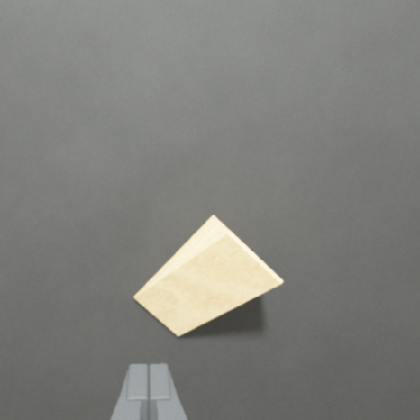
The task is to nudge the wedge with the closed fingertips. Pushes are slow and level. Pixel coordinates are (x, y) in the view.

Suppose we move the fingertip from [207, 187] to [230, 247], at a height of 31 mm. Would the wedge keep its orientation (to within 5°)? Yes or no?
No
